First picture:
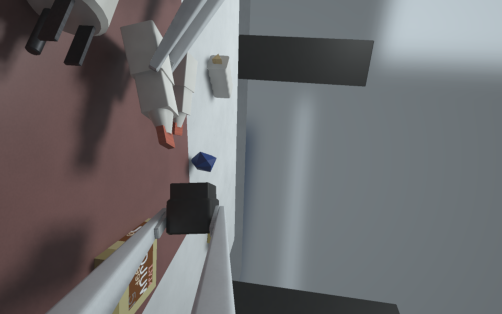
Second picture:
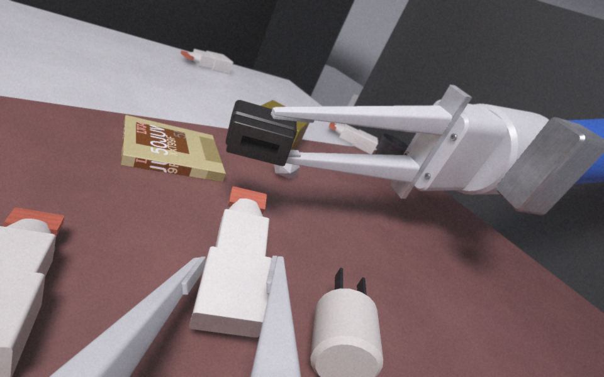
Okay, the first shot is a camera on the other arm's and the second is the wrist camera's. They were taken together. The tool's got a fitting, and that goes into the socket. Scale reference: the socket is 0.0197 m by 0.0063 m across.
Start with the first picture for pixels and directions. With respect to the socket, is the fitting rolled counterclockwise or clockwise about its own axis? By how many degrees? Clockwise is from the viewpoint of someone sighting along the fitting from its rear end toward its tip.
1° clockwise

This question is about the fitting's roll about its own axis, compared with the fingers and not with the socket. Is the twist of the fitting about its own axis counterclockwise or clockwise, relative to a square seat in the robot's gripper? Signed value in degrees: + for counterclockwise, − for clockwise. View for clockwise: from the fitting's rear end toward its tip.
-20

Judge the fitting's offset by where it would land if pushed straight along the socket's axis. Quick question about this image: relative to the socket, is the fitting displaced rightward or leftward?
It's displaced leftward.

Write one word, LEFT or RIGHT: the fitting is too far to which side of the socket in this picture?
LEFT

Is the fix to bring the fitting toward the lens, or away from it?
Toward the lens, 4 mm.

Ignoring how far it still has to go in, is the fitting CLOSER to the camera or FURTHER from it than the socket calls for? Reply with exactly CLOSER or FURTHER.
FURTHER
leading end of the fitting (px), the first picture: (167, 146)
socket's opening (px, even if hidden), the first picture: (195, 184)
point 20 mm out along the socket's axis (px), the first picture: (195, 147)
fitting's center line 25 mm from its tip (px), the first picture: (158, 103)
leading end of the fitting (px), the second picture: (249, 192)
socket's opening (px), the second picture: (259, 145)
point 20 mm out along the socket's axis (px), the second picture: (257, 167)
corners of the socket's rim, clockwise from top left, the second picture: (242, 135), (279, 145), (276, 155), (239, 145)
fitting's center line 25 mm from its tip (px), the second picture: (242, 235)
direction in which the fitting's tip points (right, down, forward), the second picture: [0.02, -0.76, 0.65]
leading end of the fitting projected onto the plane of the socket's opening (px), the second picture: (252, 168)
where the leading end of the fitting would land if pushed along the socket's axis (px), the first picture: (167, 185)
